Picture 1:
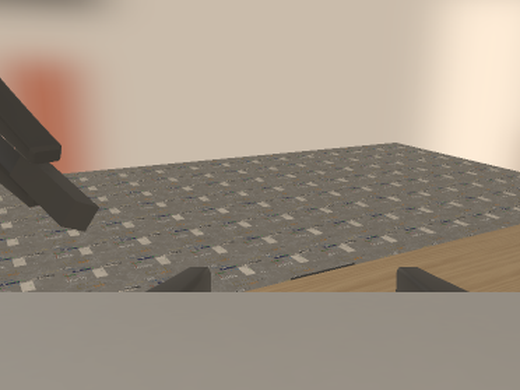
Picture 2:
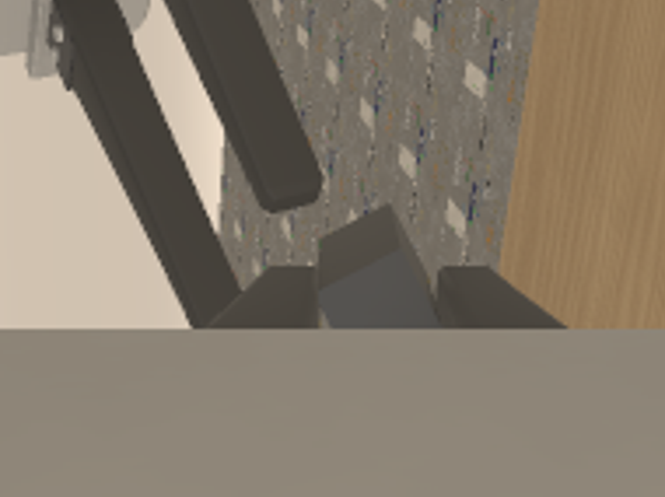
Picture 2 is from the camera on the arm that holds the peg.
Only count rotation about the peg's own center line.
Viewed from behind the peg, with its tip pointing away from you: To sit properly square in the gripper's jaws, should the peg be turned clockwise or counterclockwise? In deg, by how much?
28 degrees clockwise
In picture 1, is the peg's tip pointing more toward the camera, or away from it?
Toward
